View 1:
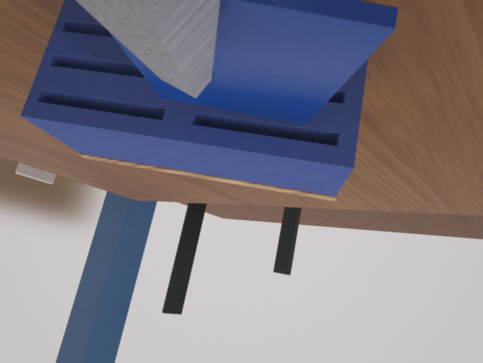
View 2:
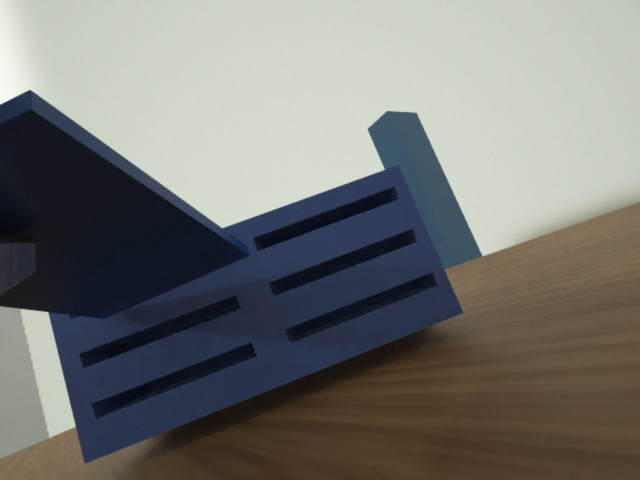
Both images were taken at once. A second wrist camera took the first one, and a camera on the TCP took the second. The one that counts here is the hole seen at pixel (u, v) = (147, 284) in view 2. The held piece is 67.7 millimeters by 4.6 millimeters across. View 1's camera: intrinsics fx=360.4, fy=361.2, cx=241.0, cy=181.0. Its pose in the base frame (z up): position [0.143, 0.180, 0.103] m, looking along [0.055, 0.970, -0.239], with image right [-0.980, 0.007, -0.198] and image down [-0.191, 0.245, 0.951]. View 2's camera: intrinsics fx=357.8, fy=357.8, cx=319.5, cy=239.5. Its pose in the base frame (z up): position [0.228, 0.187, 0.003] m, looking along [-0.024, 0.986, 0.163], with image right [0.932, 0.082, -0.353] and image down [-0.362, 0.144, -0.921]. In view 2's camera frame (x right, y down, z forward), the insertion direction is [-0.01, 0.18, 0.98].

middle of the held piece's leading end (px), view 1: (234, 106)
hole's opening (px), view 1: (263, 128)
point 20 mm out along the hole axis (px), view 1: (261, 109)
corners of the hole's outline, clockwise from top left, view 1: (194, 112), (339, 133), (337, 145), (191, 124)
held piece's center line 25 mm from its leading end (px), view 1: (233, 90)
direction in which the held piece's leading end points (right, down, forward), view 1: [-0.01, 0.04, 1.00]
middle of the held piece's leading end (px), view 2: (175, 282)
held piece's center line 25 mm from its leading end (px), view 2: (133, 269)
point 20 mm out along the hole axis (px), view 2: (123, 281)
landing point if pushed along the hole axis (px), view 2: (182, 284)
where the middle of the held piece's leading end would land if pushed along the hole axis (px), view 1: (236, 114)

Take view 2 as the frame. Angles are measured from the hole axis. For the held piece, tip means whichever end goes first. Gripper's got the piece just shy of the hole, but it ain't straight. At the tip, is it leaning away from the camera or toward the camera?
Toward

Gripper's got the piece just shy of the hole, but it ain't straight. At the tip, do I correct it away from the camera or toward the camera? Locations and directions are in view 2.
Away

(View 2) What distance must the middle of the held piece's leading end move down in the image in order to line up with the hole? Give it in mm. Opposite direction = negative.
2.1

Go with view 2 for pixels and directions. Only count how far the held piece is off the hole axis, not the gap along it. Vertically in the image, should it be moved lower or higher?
Lower

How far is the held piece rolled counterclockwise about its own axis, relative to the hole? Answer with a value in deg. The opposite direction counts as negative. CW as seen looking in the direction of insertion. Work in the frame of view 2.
1

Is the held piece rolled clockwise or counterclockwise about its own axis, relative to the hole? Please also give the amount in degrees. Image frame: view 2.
counterclockwise, 1°

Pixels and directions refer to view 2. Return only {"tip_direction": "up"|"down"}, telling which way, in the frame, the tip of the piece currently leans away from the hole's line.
{"tip_direction": "down"}

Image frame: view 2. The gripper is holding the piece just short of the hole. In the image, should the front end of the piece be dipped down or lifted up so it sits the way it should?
up

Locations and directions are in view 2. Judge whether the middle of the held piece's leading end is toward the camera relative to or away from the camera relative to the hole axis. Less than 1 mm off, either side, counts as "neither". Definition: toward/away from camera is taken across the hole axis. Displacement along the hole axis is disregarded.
toward

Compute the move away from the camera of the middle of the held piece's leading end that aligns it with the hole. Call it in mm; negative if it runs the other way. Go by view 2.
15.0

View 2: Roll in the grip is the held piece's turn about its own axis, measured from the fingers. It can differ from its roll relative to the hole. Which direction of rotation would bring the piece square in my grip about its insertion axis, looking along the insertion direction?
Clockwise

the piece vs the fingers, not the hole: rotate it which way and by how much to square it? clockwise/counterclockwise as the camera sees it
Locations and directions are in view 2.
clockwise, 24°
